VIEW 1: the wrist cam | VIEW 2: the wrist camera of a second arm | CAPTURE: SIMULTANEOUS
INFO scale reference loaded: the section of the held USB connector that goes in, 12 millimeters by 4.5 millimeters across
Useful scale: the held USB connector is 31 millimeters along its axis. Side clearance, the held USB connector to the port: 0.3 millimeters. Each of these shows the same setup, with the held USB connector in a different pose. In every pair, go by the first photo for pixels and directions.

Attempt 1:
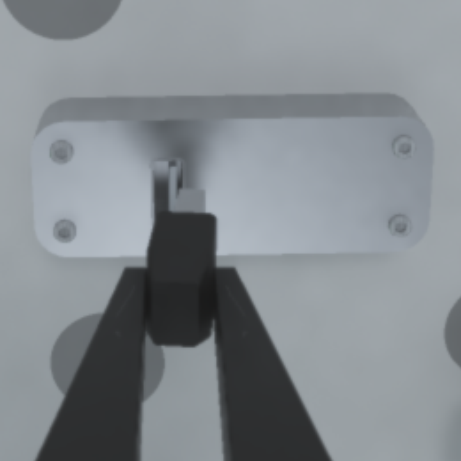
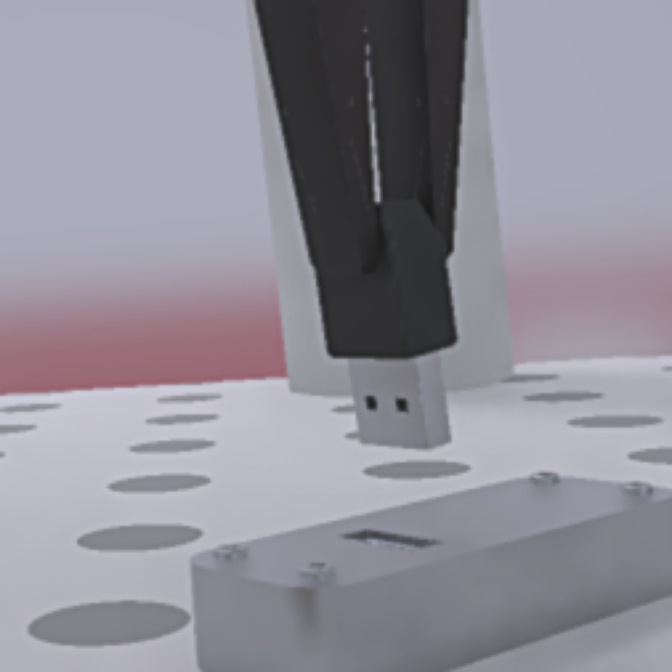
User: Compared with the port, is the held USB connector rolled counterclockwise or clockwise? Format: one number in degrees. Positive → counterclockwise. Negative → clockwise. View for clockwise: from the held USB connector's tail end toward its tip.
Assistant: -1
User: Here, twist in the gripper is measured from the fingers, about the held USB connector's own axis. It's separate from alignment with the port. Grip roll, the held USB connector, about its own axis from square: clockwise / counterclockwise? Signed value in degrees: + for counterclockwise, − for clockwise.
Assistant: 0
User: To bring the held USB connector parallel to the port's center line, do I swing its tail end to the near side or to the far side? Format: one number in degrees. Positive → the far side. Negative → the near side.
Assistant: 1
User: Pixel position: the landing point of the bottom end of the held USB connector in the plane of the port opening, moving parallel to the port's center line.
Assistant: [189, 193]

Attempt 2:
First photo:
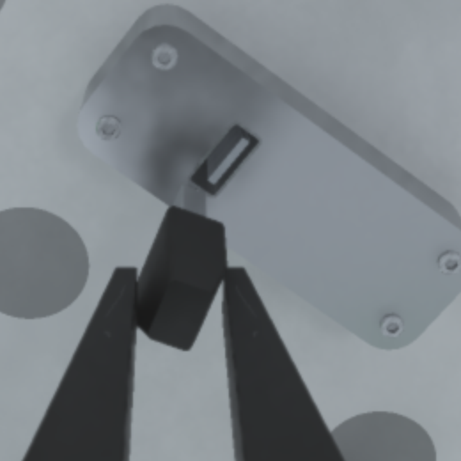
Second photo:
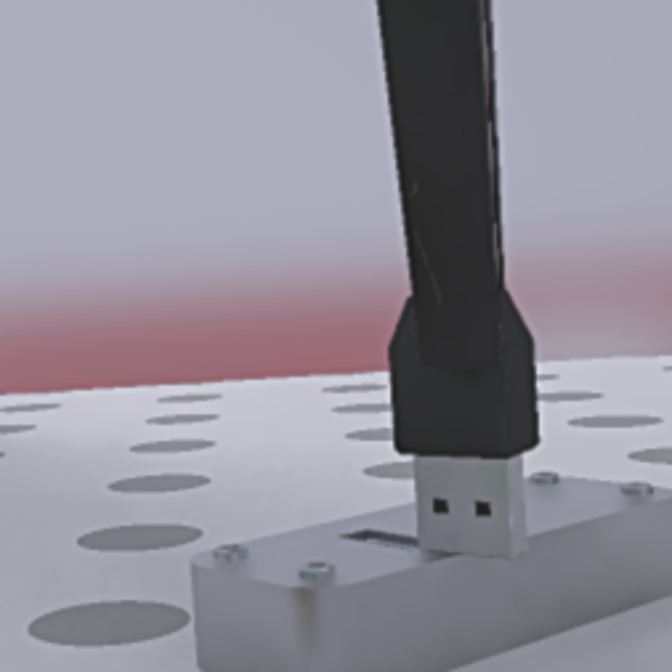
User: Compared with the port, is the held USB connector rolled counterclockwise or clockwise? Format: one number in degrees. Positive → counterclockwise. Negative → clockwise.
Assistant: 16
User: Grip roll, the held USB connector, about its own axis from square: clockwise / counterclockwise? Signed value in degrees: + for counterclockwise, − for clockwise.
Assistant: -21
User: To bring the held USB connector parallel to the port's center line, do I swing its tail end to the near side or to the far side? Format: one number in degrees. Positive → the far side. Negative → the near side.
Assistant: 0
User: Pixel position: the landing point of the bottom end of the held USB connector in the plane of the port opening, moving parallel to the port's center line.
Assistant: [181, 218]

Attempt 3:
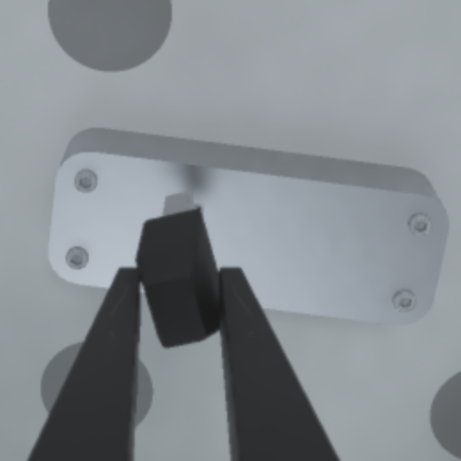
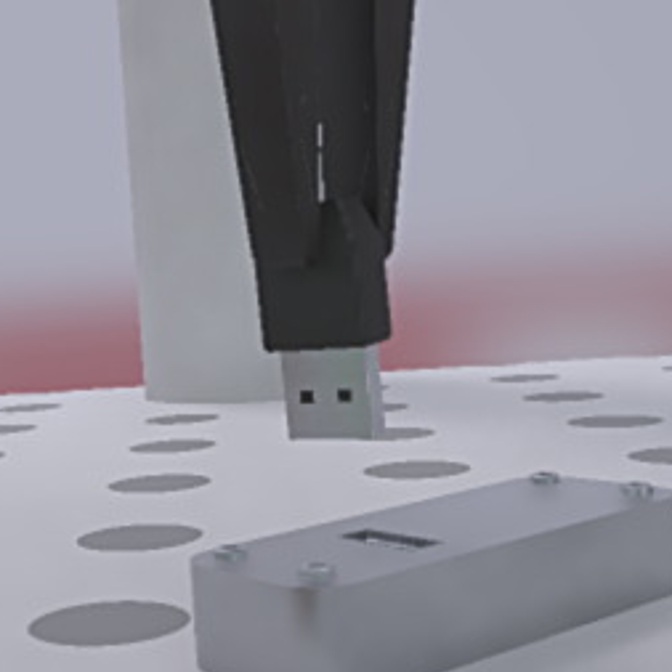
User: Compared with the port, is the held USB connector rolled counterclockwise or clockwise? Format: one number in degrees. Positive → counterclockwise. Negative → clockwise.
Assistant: 22
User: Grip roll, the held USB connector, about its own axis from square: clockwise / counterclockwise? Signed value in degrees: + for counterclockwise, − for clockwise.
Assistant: 15
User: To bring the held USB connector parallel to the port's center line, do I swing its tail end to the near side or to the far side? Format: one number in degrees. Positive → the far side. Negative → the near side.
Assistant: 1
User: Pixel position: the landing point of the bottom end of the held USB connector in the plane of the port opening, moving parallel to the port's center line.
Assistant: [188, 196]

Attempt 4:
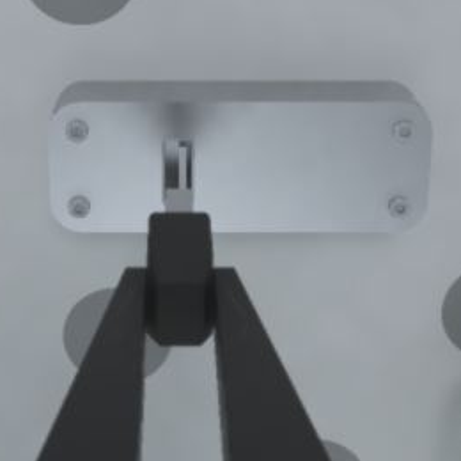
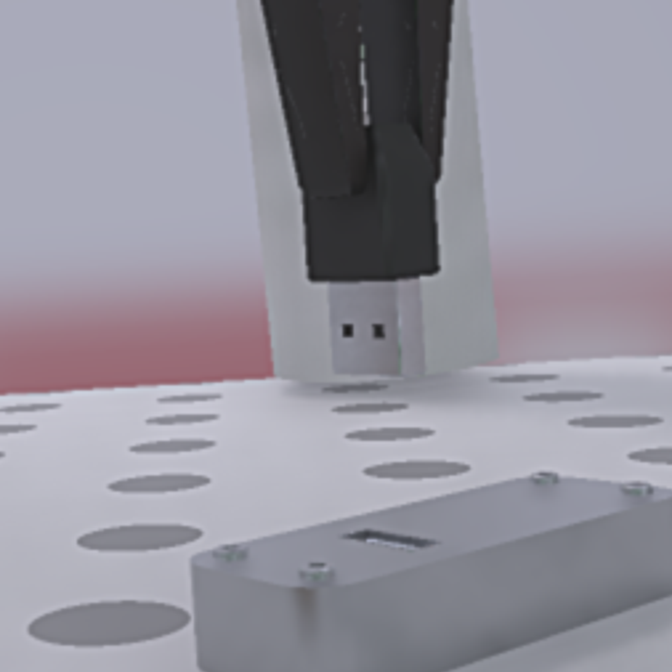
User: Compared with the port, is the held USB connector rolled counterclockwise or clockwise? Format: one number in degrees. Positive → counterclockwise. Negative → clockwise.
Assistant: 0
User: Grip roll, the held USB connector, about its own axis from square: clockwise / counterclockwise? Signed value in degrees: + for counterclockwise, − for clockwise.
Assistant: 0
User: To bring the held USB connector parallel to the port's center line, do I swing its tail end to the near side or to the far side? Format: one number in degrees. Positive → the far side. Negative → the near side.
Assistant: 0
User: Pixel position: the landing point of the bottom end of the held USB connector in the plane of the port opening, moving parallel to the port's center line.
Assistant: [177, 172]

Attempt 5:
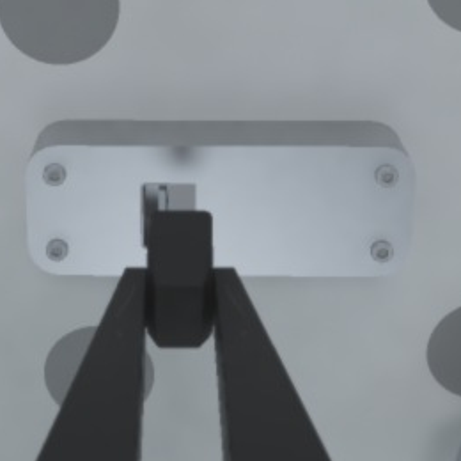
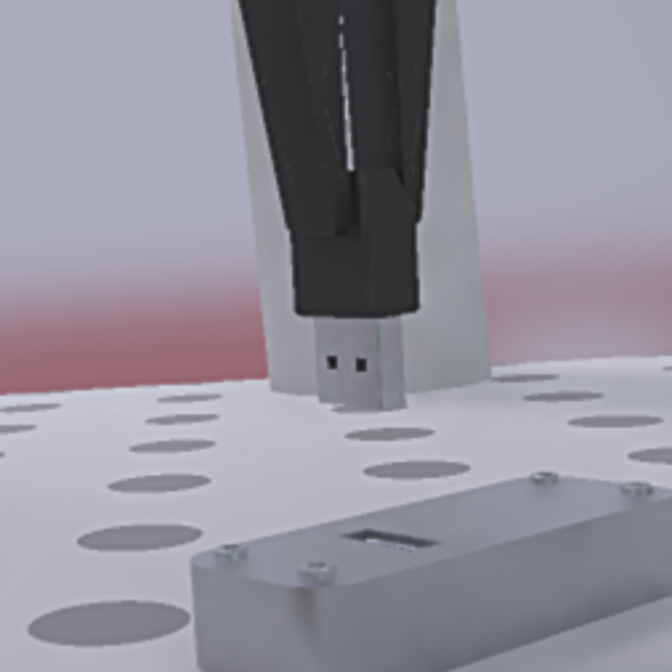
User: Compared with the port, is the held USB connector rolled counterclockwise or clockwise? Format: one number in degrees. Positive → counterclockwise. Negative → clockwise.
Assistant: 0
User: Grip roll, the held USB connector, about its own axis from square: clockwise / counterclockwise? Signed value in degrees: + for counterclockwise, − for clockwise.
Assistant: 0
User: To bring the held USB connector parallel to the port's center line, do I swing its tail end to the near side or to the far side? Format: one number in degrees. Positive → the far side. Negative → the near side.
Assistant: -2
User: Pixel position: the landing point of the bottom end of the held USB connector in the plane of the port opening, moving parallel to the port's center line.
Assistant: [182, 176]

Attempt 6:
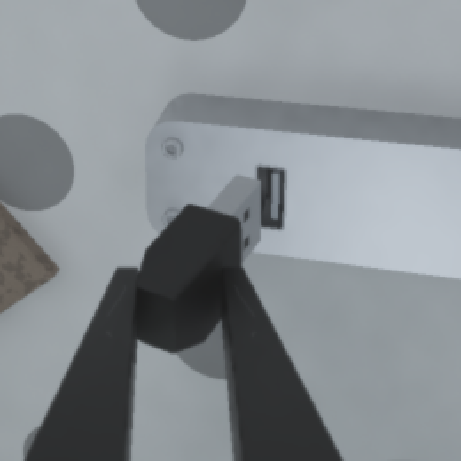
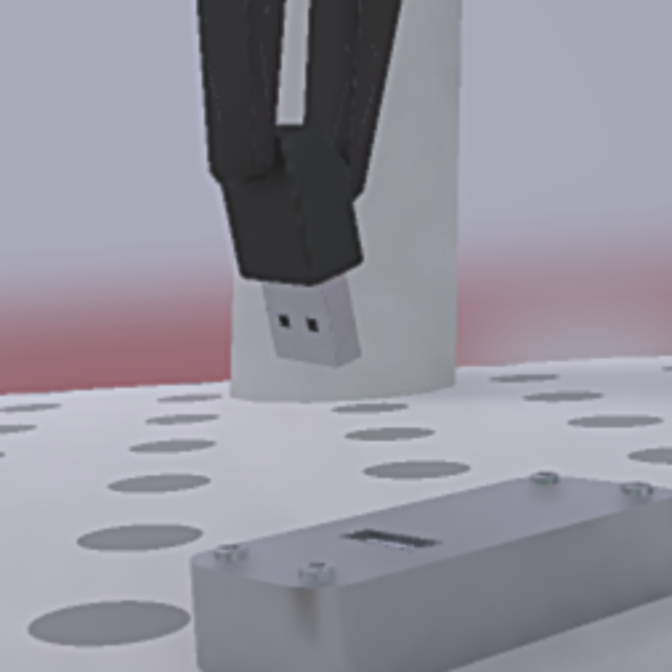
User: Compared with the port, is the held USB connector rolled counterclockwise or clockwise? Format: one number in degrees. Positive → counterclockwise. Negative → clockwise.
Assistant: -1
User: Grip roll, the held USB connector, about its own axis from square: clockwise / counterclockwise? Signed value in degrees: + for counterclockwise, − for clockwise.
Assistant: 3
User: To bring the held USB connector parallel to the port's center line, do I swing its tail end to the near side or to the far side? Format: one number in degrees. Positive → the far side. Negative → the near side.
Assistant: -10
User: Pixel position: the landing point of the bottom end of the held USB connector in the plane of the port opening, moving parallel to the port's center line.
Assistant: [272, 146]
